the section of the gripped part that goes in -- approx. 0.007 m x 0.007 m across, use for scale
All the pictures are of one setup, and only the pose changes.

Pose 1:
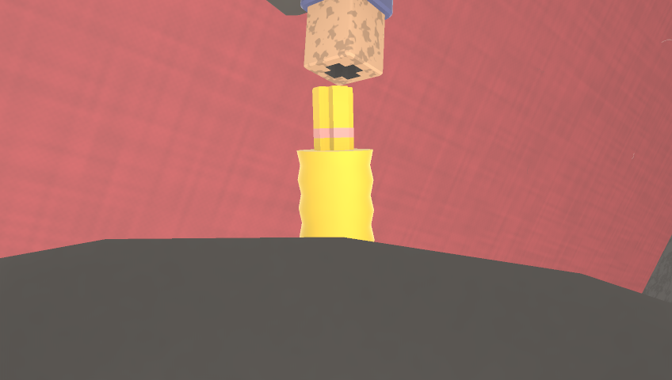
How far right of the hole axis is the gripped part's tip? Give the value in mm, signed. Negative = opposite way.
-2.0

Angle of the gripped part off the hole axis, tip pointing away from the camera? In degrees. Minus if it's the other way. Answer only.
-16

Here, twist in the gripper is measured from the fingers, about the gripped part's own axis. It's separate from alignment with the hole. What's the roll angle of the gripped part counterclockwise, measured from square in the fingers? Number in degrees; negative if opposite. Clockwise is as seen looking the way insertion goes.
-26

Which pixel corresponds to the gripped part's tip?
[332, 87]

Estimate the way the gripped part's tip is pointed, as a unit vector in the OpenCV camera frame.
[-0.02, -0.99, -0.11]

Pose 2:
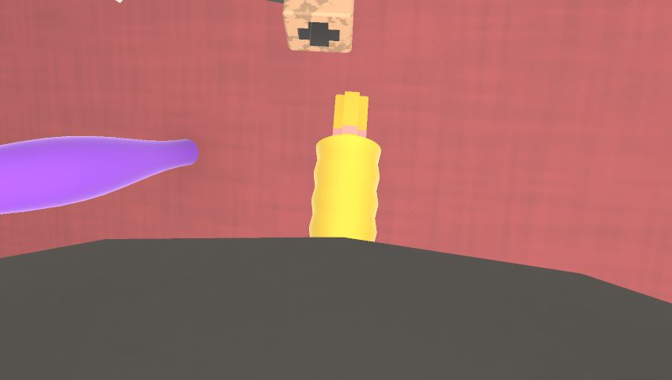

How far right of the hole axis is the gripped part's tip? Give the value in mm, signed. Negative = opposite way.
7.1

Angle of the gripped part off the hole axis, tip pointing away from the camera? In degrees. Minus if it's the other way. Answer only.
-1

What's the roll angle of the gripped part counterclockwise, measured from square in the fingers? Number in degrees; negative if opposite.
0

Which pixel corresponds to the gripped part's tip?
[351, 98]

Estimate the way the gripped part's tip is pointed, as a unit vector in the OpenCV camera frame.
[0.07, -0.97, 0.24]
